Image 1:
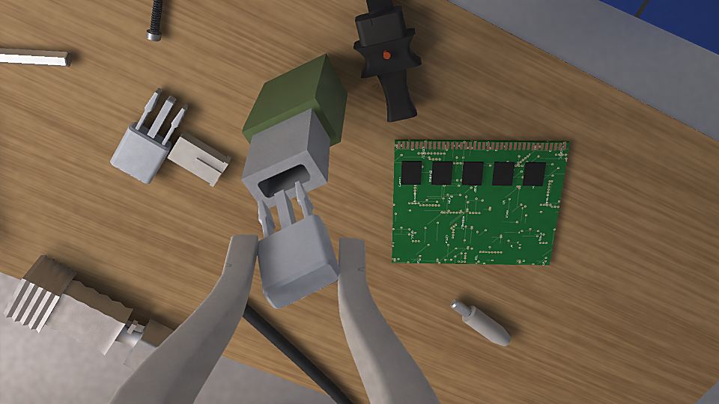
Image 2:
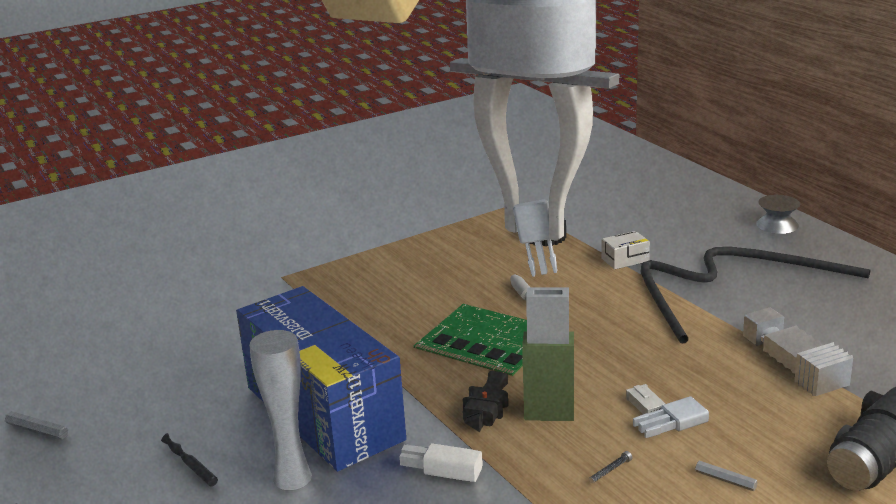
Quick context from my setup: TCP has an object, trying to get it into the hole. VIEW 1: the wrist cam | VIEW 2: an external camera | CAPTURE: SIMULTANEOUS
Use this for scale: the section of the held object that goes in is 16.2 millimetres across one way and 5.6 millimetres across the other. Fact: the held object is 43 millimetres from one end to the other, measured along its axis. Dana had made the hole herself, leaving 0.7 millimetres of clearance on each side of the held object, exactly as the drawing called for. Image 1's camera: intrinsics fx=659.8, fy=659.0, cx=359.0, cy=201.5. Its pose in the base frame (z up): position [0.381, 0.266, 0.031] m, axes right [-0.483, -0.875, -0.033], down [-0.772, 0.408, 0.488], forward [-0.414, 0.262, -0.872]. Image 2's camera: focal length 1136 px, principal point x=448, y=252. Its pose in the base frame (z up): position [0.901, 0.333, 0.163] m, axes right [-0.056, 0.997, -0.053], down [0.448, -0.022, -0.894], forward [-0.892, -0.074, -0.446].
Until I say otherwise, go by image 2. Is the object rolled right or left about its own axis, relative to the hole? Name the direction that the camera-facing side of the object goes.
Left
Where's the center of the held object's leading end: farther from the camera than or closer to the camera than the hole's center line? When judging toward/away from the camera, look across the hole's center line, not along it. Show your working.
Image 2: tip at x=544, y=273, hole at x=547, y=292
Image 1: tip at x=282, y=197, hole at x=284, y=181
Let g be the gap along the axis, d the offset away from image 2's camera, and s the offset to the right in image 2
s ≈ -1.6 mm
In image 2 it looks 11.1 mm out along the axis: 0.92 g + 0.4 d = 11.1
In image 1 it looks 0.2 mm across the axis (right is positive): 0.64 d - 0.77 s = 0.2
Solving: g = 12.8 mm, d = -1.6 mm
Final answer: Closer
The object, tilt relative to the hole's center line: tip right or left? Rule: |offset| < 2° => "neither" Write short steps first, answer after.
Tip at x=544, y=273
30 mm back along its center line: x=534, y=224
If it were straight, that would be at x=544, y=225
The difference has a component of 9.7 px left
At about 1.73 px/mm, that's 9.7 / 1.73 = 5.6 mm
Its tail end leans asin(5.6 / 30) = 11° that way, so its tip points right
Final answer: Right
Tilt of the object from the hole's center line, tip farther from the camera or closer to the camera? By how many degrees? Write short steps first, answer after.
If it were straight, the object would be seen about 68° from end-on
It's seen about 73° from end-on
Its tail end leans 73 - 68 = 5° farther from the camera, so its tip points closer to the camera
Final answer: Closer, 5°
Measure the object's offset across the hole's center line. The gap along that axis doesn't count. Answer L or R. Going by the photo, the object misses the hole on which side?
L
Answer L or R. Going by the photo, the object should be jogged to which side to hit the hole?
R
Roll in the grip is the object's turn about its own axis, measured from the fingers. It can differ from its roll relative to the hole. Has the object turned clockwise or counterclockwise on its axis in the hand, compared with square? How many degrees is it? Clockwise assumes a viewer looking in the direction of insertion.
Counterclockwise, 26°
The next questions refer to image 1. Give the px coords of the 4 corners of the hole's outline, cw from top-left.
x=256, y=183, x=302, y=162, x=312, y=179, x=266, y=199
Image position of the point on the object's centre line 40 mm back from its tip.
x=301, y=278
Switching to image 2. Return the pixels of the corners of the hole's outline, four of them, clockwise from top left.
x=533, y=289, x=562, y=289, x=562, y=294, x=532, y=294
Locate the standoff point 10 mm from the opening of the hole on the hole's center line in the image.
x=547, y=276
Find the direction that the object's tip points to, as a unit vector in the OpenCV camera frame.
[0.22, 0.94, 0.25]
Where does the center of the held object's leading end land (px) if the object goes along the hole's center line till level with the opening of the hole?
x=545, y=293
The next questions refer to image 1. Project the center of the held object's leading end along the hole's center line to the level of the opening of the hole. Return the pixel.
x=286, y=175
